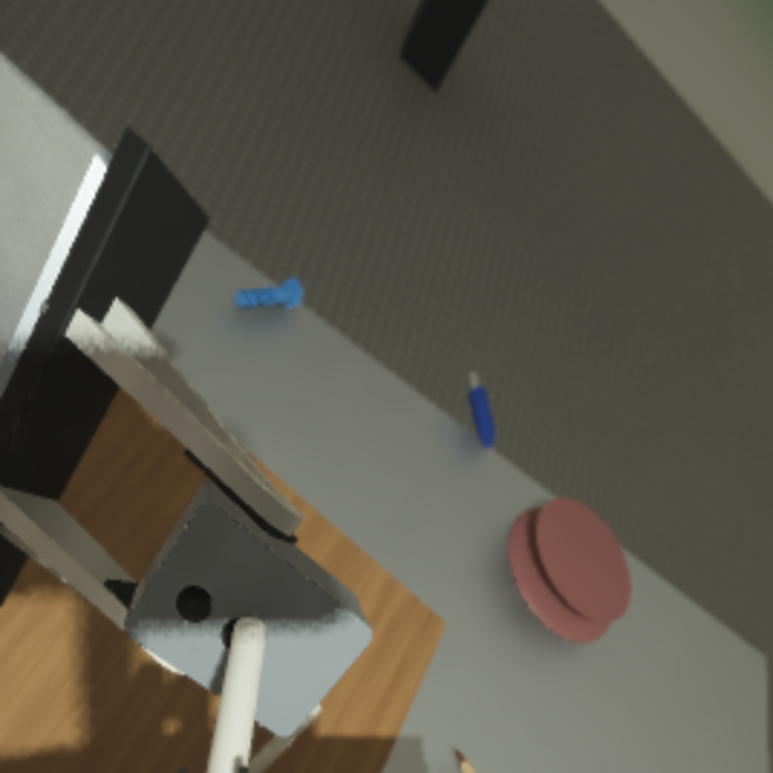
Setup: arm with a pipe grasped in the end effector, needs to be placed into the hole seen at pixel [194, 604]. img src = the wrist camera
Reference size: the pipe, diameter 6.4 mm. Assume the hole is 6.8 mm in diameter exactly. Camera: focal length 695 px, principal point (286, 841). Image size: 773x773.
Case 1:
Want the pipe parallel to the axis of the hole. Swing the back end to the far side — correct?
no

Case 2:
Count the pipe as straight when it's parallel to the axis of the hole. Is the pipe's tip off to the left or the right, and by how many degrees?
The right, 7°

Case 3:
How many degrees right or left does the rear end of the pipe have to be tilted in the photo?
7° right.

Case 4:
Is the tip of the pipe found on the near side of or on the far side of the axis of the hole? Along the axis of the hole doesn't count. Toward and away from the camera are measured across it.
far side

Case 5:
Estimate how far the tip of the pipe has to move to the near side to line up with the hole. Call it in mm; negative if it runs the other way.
4.1

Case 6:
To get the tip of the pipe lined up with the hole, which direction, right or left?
left

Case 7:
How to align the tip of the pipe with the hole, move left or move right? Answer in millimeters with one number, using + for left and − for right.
10.4
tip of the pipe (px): (250, 631)
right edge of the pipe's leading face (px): (267, 633)
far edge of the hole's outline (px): (194, 622)
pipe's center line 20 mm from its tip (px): (237, 709)
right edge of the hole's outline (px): (212, 605)
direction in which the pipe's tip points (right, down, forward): [0.08, -0.84, 0.54]
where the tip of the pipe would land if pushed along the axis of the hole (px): (250, 628)
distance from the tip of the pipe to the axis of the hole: 11.2 mm
